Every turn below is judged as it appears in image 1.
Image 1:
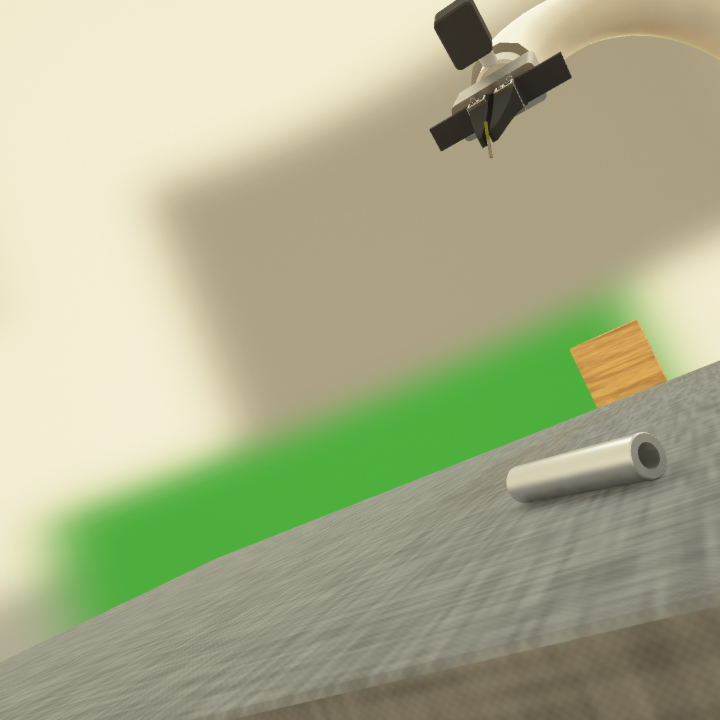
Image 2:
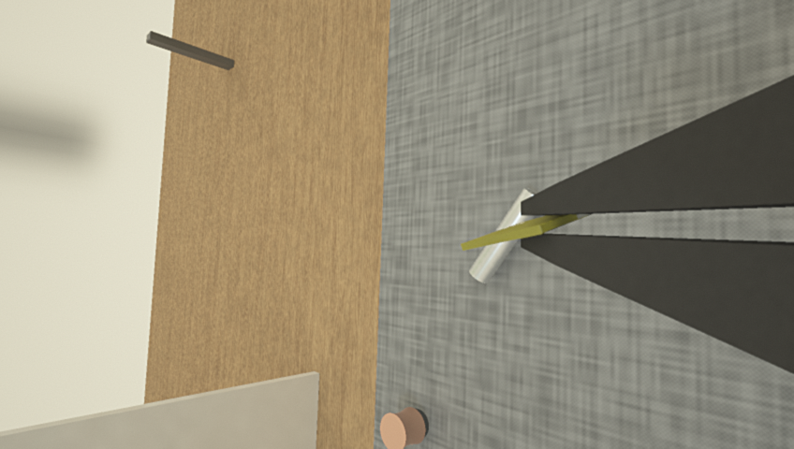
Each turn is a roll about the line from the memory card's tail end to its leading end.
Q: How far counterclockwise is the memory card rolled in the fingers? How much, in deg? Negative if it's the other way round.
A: -15
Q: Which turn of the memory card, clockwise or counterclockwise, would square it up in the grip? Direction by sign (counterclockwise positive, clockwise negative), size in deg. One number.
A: 15
